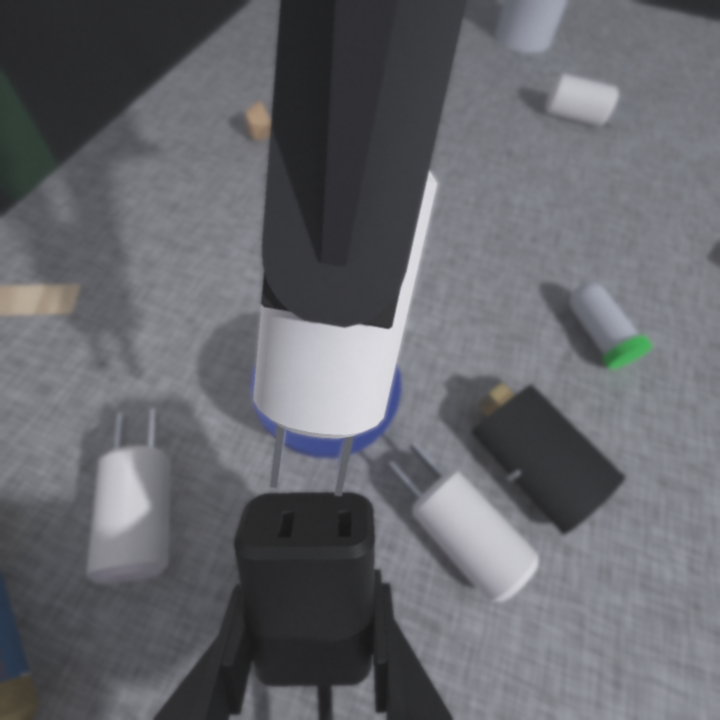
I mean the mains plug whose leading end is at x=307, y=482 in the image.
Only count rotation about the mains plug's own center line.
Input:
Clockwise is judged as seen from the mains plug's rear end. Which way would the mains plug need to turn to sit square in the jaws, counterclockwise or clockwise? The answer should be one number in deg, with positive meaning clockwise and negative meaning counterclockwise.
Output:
4

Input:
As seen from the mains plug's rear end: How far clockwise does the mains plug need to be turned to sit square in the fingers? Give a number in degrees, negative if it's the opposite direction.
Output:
4

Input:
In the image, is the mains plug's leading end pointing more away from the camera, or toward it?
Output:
Away

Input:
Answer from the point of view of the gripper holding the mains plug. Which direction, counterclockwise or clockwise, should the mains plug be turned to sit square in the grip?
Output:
Clockwise
